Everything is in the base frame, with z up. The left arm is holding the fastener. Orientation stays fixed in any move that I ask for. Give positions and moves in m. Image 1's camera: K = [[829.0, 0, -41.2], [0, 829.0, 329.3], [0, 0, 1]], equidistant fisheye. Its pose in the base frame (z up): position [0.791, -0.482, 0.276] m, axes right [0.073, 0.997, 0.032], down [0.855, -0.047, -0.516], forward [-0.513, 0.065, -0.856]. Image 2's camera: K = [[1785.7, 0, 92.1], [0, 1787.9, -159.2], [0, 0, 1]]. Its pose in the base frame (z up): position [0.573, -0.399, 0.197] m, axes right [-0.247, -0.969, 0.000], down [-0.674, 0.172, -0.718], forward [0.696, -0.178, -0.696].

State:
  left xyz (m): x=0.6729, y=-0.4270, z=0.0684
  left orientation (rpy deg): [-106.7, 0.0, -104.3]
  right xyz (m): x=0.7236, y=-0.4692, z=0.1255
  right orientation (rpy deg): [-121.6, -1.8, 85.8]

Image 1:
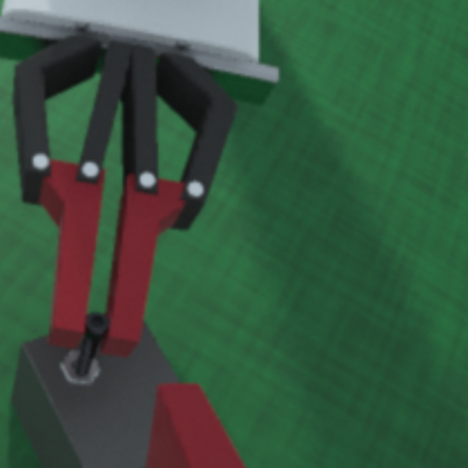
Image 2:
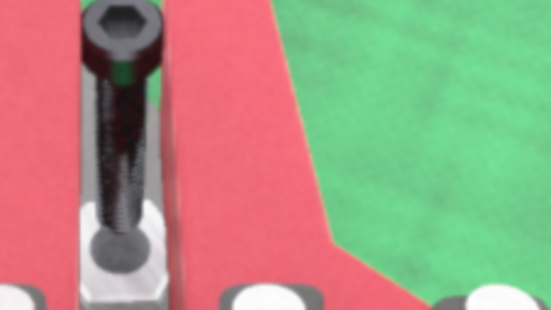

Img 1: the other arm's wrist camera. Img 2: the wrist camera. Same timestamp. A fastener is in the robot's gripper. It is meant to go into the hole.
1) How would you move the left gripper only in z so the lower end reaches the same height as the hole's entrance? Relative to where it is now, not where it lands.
x=0.0000, y=0.0000, z=-0.0019
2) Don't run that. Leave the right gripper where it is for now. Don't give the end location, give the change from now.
x=0.0000, y=0.0000, z=0.0000
